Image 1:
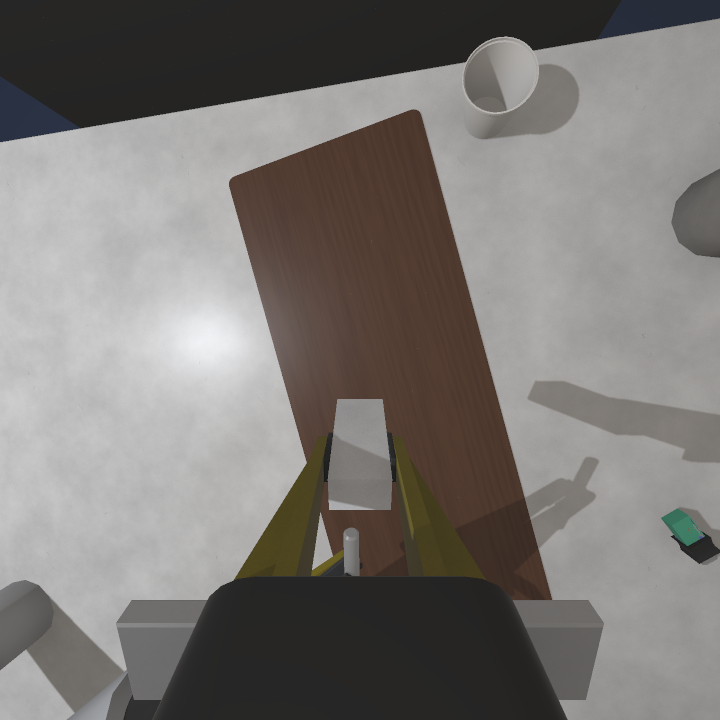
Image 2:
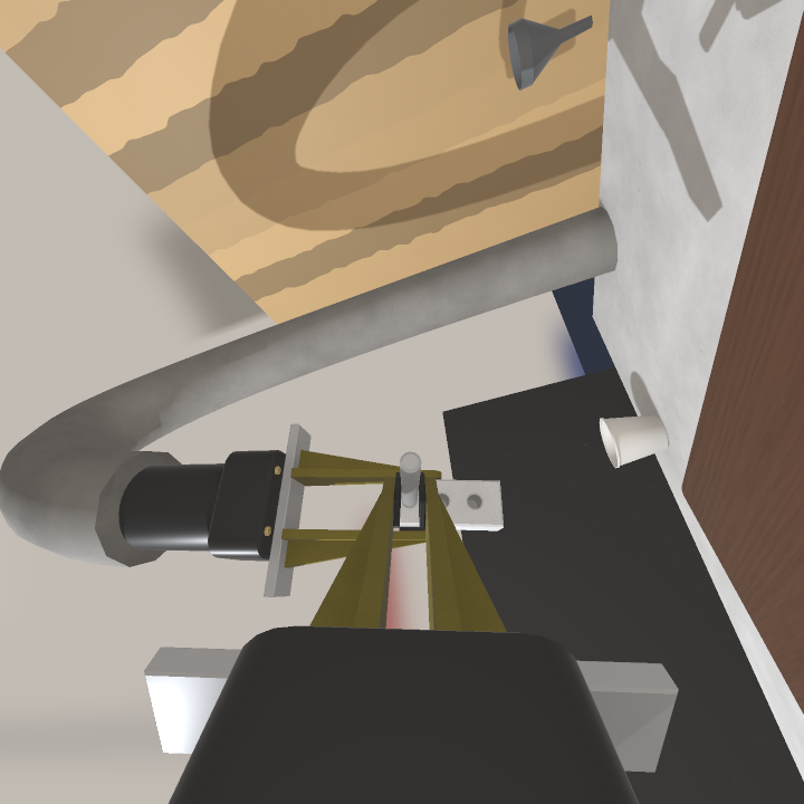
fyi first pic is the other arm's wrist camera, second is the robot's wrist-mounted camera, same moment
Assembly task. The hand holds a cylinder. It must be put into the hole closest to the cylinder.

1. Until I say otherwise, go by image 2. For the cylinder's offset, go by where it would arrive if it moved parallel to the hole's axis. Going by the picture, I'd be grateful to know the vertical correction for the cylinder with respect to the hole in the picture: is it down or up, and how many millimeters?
Up, 4.7 mm
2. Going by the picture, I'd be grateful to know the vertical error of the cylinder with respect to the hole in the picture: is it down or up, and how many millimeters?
Down, 4.7 mm
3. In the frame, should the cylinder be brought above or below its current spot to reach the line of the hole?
Above
